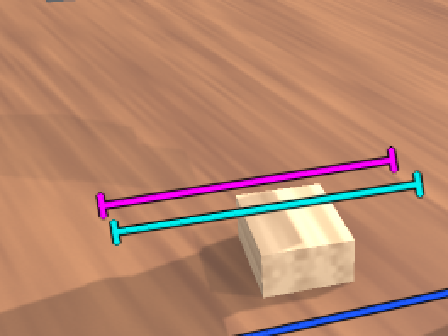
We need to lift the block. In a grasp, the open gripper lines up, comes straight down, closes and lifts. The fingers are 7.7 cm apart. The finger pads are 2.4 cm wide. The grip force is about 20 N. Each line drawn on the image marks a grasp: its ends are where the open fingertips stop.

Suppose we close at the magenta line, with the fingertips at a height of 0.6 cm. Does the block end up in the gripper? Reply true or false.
false
